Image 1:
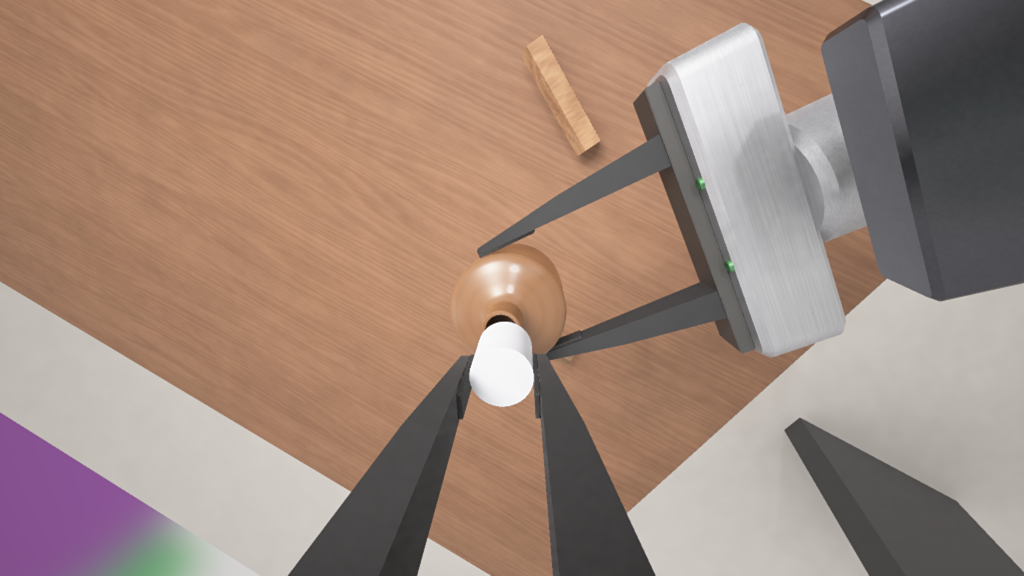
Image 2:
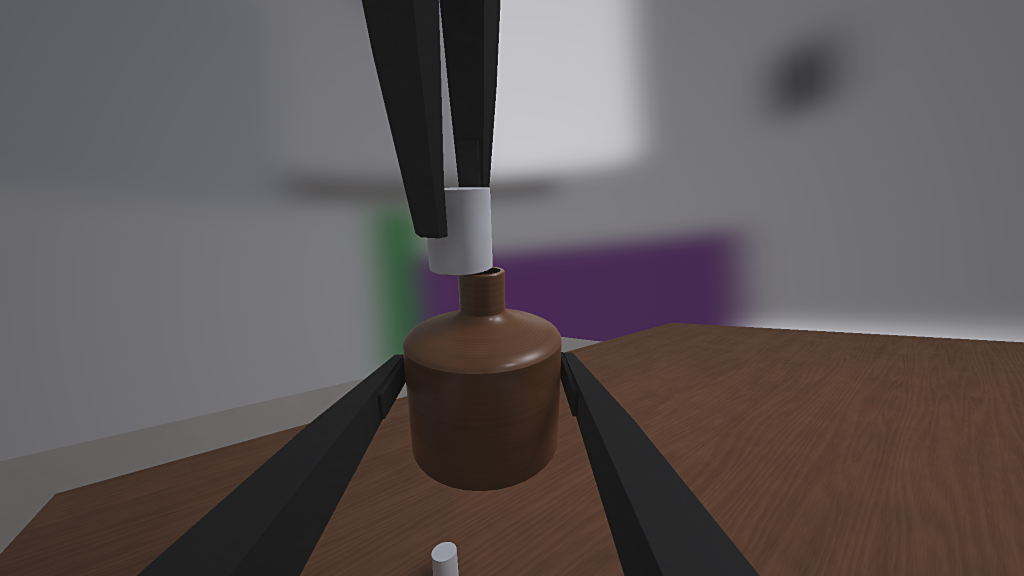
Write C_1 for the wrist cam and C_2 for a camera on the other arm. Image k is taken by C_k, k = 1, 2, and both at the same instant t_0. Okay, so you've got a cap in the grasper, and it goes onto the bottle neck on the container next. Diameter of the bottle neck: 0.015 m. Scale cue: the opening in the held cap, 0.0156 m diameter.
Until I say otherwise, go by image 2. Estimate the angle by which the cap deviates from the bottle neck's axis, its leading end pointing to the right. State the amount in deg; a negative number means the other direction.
+1
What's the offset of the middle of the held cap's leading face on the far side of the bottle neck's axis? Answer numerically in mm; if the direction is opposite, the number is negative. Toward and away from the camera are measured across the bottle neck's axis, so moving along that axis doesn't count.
+2.0
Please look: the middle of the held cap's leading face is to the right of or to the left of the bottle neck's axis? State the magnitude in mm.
6.4 mm left
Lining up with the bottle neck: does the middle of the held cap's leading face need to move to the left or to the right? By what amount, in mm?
6.4 mm right
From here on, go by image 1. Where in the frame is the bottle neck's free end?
[501, 330]
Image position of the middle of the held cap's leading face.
[505, 346]
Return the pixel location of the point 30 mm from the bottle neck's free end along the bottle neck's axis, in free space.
[489, 366]
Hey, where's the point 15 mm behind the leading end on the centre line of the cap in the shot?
[503, 364]
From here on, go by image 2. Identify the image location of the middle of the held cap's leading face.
[461, 267]
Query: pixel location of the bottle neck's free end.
[481, 270]
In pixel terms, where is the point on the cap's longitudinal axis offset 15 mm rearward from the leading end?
[458, 220]
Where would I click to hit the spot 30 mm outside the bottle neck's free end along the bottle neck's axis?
[478, 172]
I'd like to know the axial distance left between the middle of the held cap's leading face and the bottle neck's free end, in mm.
0.9
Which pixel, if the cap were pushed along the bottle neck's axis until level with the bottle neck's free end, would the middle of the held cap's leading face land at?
[461, 270]
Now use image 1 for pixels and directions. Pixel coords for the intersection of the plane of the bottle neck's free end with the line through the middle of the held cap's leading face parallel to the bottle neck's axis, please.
[505, 345]
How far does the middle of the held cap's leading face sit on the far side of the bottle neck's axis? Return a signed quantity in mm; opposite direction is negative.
+5.8
